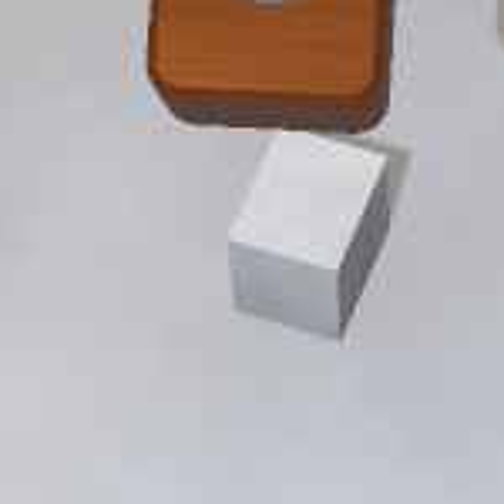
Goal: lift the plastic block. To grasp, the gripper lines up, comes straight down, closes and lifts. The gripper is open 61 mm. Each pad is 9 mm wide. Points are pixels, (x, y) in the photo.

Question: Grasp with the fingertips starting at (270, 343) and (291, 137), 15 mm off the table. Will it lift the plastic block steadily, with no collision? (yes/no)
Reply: yes
